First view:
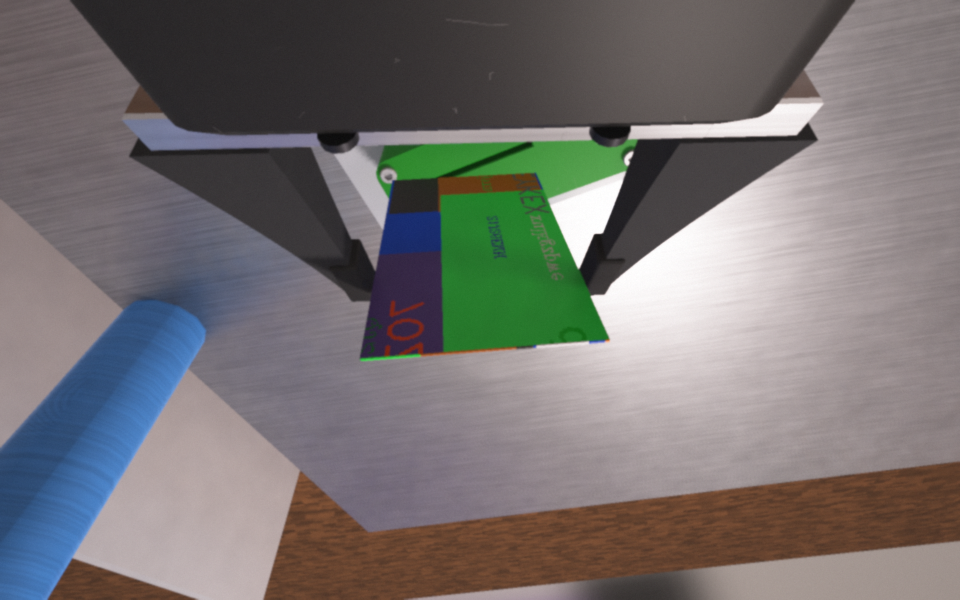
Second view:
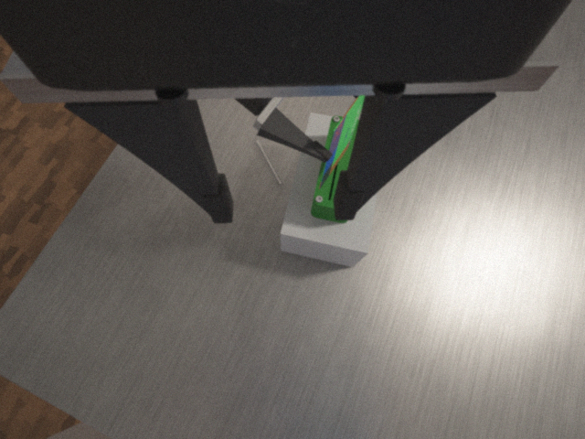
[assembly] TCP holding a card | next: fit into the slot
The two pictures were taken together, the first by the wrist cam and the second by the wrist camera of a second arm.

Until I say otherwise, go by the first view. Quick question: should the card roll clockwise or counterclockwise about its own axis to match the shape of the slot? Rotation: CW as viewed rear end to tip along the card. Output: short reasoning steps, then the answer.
Across its tip, its midline runs from (396, 180) to (532, 173)
Matched to the slot, that would run from (403, 201) to (529, 151)
So it's rolled about 20° clockwise
Final answer: Counterclockwise

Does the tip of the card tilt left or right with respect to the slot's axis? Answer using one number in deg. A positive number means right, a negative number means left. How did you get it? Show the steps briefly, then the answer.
Tip at (464, 177)
50 mm back along its center line: (474, 254)
If it were straight, that would be at (468, 256)
The difference has a component of 5.8 px right
At about 3.54 px/mm, that's 5.8 / 3.54 = 1.6 mm
Its rear end leans asin(1.6 / 50) = 2° that way, so its tip points left
Final answer: -2

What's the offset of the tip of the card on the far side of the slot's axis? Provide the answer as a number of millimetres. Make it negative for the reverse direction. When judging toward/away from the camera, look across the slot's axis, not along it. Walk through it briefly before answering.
The first view: tip at (464, 177), slot at (465, 169)
The second view: tip at (333, 167), slot at (334, 174)
Let g be the gap along the axis, d the offset away from the first view's camera, and s the offset to the right in the first view
s ≈ -0.6 mm
In the first view it looks 2.9 mm out along the axis: 0.41 g + 0.91 d = 2.9
In the second view it looks 5.9 mm out along the axis: 0.48 g - 0.21 d + 0.85 s = 5.9
Solving: g = 12.3 mm, d = -2.4 mm
Final answer: -2.4

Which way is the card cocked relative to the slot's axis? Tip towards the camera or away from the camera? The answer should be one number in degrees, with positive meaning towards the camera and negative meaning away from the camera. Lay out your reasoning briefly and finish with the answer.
If it were straight, the card would be seen about 25° from end-on
It's seen about 25° from end-on
Its rear end leans 25 - 25 = 0°
Final answer: 0

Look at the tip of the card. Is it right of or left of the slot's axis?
Left

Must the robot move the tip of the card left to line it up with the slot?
No
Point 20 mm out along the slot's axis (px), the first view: (467, 192)
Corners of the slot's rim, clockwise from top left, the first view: (403, 190), (530, 140), (532, 146), (406, 195)
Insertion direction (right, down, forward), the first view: [-0.05, -0.67, 0.74]
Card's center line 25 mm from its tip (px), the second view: (338, 153)
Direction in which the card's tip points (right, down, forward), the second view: [-0.01, 0.35, 0.94]
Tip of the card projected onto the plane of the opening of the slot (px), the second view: (332, 174)
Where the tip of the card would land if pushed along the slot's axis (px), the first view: (464, 163)

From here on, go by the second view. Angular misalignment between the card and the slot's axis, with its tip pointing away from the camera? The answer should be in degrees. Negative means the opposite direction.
-2

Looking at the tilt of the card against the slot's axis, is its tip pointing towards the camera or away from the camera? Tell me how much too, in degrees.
2° towards

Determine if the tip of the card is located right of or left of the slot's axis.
Left

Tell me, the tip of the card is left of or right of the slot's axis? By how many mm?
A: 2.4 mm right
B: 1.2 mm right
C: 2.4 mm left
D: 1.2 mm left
C
